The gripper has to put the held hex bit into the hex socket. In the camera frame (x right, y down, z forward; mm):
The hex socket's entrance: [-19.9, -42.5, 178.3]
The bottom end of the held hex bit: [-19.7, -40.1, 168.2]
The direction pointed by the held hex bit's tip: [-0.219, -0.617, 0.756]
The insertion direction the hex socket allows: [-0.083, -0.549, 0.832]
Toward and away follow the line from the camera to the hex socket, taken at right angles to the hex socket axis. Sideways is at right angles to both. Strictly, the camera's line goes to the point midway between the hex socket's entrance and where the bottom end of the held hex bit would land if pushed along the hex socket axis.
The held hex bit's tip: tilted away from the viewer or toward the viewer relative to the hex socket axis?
toward
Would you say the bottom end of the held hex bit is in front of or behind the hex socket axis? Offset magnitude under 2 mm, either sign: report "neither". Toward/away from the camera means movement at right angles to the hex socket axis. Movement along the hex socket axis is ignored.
in front
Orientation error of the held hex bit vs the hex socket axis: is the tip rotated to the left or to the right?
left
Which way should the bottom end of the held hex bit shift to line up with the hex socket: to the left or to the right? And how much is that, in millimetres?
right, 0.9 mm
